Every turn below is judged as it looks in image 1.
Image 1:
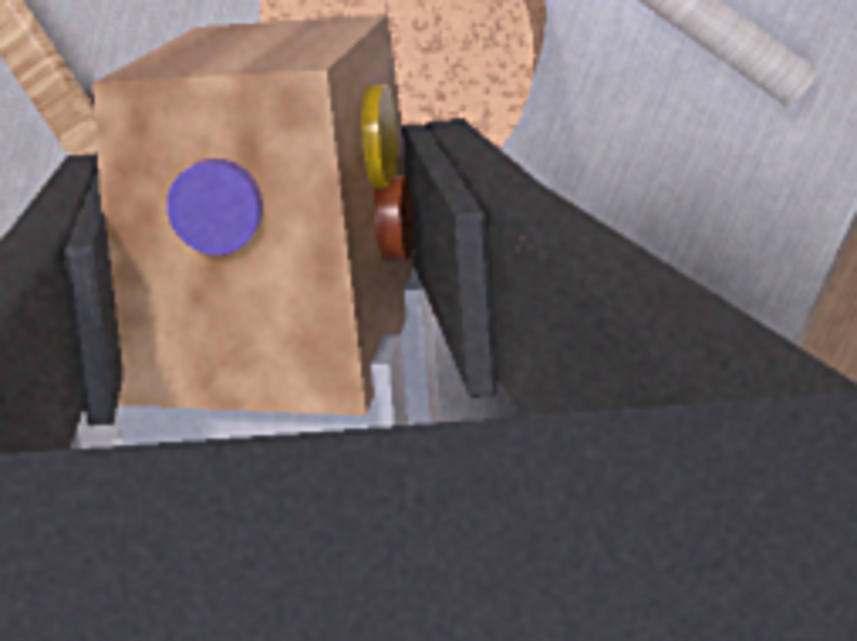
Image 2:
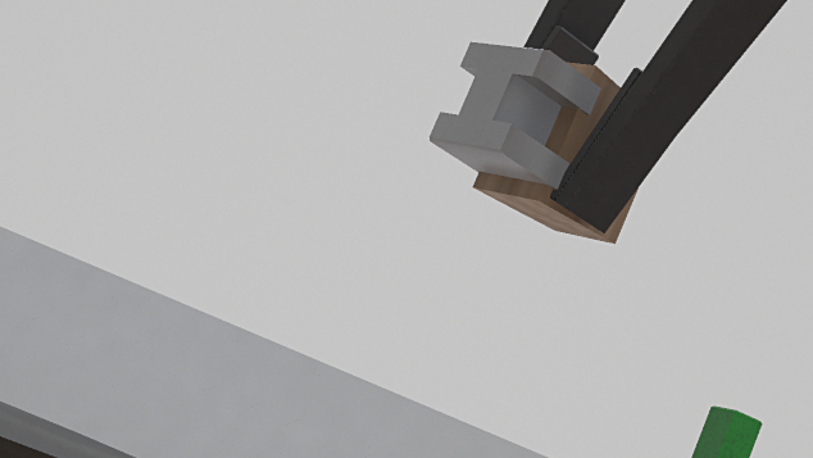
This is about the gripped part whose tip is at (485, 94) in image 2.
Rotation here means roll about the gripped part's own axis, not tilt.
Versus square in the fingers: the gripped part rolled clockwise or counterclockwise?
Clockwise
